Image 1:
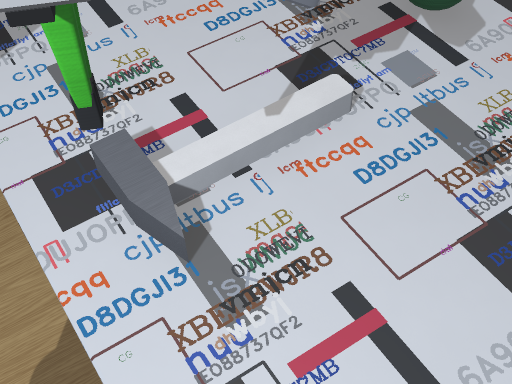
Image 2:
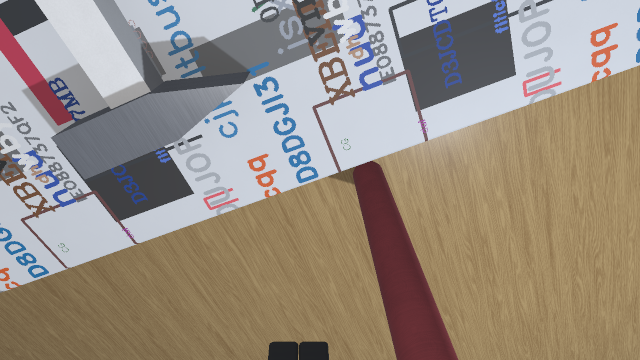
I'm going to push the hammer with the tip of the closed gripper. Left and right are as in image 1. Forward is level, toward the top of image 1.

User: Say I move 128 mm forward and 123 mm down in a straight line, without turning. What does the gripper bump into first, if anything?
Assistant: Nothing
